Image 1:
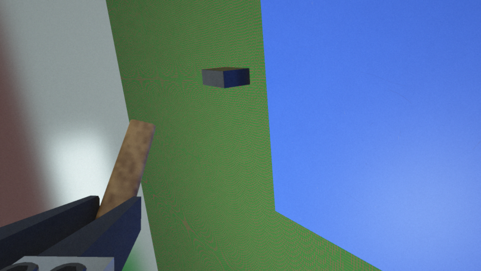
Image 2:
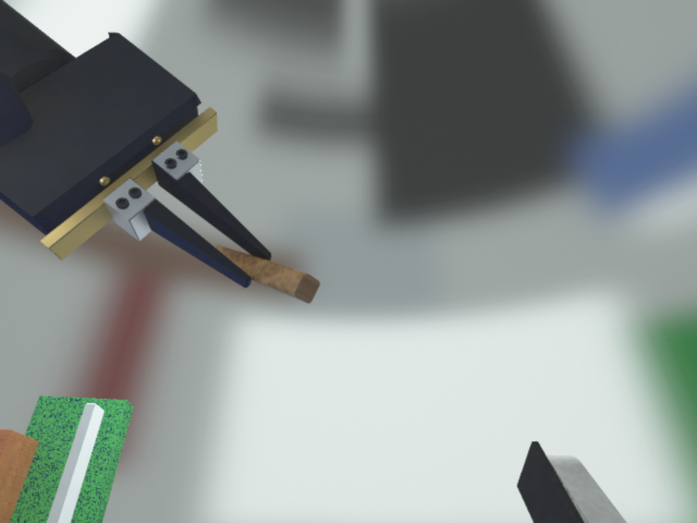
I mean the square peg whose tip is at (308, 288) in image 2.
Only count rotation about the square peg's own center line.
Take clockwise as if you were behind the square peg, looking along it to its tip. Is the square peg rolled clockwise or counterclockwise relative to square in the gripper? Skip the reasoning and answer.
clockwise
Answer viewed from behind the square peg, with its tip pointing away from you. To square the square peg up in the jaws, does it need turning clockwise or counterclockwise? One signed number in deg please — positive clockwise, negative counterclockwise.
-18
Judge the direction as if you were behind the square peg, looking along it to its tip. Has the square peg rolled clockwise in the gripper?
yes
